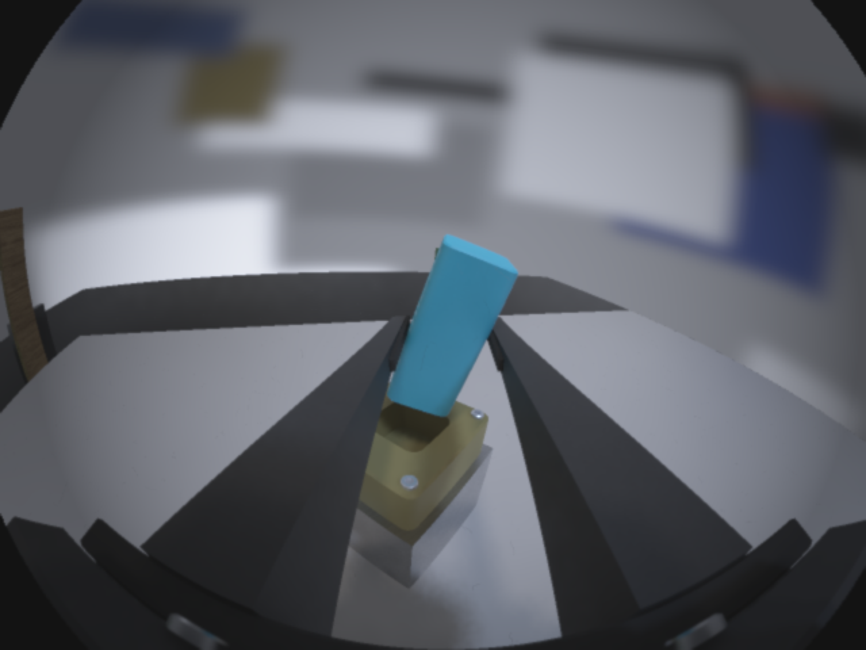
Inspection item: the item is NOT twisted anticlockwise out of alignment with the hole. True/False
False
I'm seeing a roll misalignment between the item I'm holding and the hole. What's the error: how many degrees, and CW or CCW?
31.8° CCW
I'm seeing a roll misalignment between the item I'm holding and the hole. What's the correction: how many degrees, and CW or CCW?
31.8° CW
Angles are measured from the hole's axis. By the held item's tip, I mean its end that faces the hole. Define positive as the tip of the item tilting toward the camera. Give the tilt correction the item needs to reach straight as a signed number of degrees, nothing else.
4.3
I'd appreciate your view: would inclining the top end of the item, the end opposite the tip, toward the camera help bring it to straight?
No
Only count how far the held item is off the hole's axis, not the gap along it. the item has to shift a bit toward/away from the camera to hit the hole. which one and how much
toward, 8 mm
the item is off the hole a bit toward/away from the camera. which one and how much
away, 8 mm
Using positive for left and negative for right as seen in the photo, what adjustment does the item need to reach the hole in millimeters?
+4 mm
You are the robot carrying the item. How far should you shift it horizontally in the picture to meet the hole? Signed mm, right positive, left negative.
-4 mm
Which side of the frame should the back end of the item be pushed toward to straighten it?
Left
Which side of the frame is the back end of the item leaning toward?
Right
